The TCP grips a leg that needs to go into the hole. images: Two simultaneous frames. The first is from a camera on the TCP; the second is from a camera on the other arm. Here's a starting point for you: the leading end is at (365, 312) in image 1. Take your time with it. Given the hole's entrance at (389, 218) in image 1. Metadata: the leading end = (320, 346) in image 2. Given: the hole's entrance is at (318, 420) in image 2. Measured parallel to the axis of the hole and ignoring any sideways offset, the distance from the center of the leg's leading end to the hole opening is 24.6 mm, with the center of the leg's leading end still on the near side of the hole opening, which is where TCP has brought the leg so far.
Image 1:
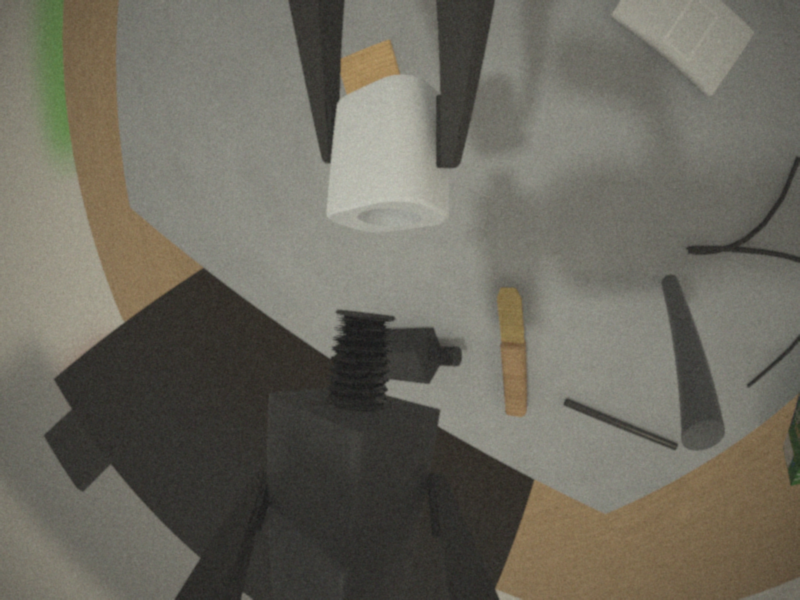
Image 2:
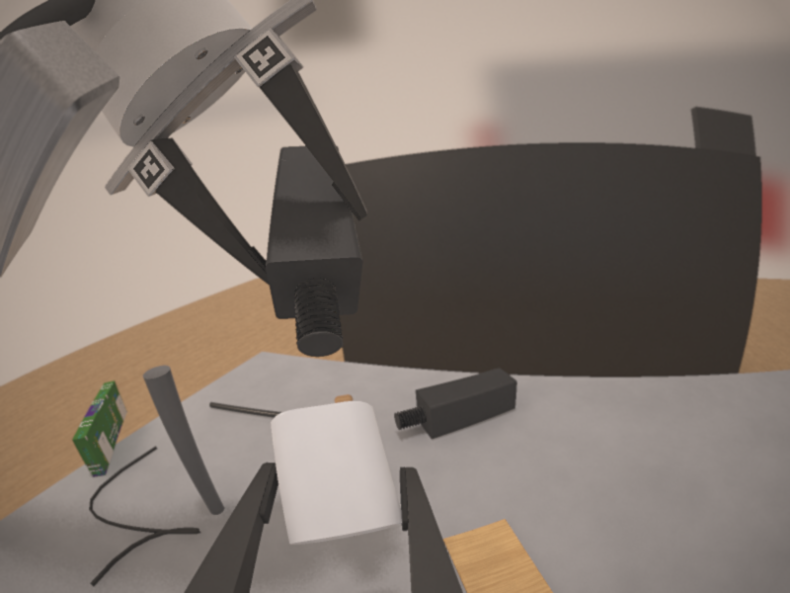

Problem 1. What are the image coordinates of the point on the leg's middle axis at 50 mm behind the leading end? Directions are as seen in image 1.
(347, 493)
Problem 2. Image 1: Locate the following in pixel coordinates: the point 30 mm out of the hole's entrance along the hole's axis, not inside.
(385, 334)
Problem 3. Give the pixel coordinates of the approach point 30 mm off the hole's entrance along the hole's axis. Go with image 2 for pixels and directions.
(305, 339)
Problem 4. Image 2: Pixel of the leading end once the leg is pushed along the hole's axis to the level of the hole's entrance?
(333, 415)
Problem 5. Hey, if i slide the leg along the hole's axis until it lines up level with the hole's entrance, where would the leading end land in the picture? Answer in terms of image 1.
(369, 218)
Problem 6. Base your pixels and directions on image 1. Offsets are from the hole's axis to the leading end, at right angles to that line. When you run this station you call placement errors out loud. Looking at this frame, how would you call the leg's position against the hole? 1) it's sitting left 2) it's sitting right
1
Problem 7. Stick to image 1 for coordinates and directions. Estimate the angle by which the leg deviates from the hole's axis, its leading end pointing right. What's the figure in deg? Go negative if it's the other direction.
4.7
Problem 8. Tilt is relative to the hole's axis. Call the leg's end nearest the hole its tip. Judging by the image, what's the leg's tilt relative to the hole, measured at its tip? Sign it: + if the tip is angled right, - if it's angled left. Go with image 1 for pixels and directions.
4.7°
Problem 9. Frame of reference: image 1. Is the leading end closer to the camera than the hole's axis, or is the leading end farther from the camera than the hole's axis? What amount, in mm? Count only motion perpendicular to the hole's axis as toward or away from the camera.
farther, 1 mm
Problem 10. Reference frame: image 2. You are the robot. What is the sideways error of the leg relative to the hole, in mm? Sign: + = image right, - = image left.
+4 mm
